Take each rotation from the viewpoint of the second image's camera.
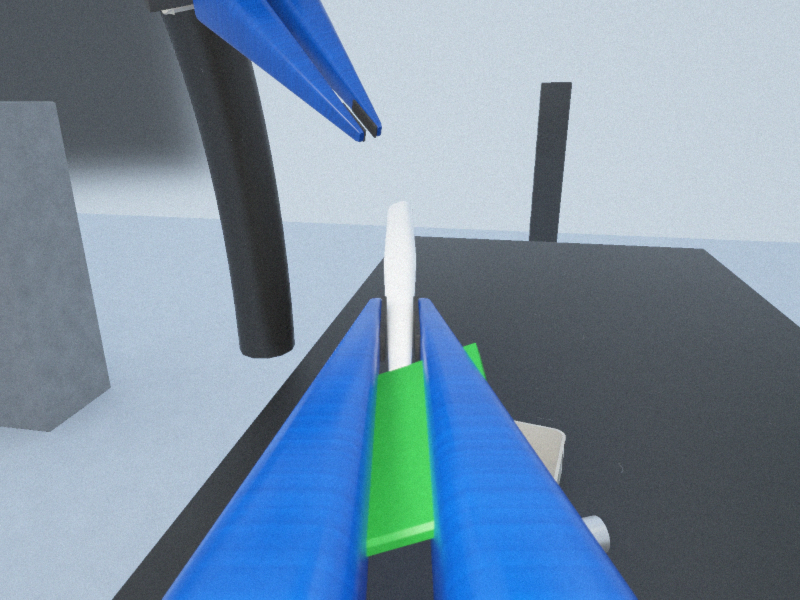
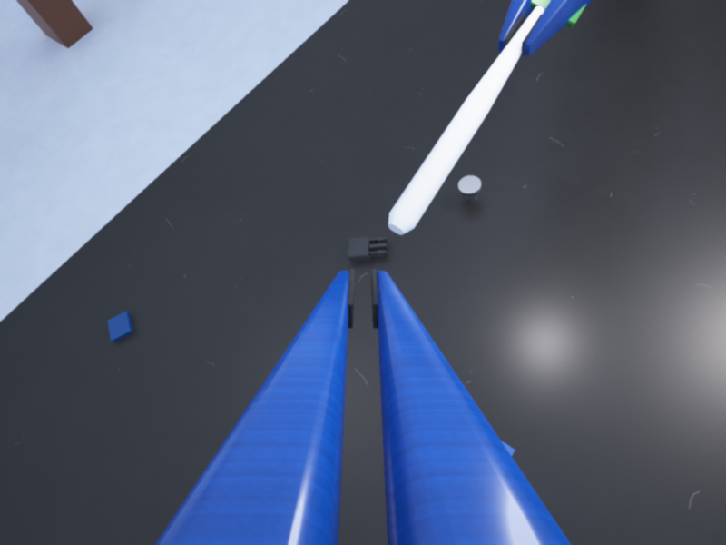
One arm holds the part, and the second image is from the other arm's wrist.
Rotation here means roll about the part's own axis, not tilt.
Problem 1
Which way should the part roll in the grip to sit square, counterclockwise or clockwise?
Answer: Counterclockwise
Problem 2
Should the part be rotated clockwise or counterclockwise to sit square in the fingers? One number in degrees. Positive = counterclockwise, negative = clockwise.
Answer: 20.8
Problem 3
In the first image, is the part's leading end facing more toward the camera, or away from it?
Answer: Away
